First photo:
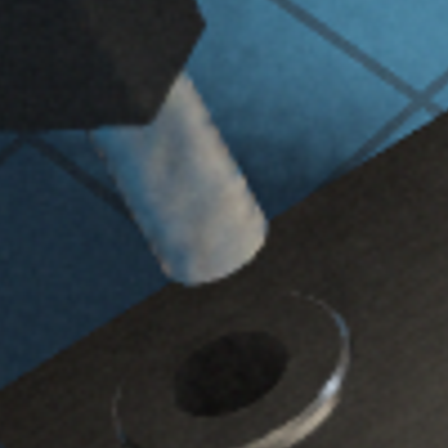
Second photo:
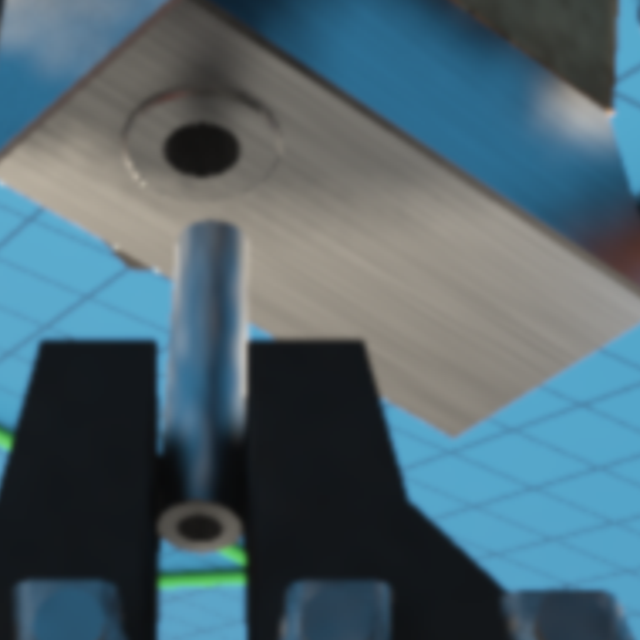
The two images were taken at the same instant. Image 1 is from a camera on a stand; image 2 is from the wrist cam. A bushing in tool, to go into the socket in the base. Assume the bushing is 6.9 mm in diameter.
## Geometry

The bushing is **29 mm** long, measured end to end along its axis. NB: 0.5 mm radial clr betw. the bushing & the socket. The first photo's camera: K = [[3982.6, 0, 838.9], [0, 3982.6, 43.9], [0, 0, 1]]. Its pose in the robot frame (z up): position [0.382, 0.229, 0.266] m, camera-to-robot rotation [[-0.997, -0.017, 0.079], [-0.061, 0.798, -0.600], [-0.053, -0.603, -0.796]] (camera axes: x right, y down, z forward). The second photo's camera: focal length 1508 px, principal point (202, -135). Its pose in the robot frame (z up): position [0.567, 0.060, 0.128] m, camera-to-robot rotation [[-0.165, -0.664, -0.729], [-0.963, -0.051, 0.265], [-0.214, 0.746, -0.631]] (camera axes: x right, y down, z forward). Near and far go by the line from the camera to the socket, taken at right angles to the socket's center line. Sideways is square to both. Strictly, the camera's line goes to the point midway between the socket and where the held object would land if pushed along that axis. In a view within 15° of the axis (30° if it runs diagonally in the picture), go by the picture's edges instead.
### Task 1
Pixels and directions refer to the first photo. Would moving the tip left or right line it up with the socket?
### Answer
Left

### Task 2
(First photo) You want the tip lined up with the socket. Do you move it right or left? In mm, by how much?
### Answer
Left, 2.5 mm

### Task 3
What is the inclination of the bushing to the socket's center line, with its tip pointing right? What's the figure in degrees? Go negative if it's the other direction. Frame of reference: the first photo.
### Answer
+3

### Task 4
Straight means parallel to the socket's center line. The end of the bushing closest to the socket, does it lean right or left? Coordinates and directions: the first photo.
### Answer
It leans right.
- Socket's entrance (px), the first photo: (229, 373)
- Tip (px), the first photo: (214, 243)
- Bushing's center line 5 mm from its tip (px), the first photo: (182, 185)
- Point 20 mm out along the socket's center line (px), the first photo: (116, 132)
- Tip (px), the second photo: (212, 245)
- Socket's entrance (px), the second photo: (201, 150)
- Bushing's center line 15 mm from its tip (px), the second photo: (206, 377)
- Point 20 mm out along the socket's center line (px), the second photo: (201, 316)
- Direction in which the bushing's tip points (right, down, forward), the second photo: [0.04, -0.54, 0.84]
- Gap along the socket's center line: 10.0 mm
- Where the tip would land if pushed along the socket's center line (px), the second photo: (212, 167)
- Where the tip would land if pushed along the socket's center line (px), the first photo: (268, 361)

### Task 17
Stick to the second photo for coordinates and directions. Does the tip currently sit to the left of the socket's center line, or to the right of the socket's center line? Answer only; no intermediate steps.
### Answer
Right

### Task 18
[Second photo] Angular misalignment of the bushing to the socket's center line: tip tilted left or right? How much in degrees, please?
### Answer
Right, 2°
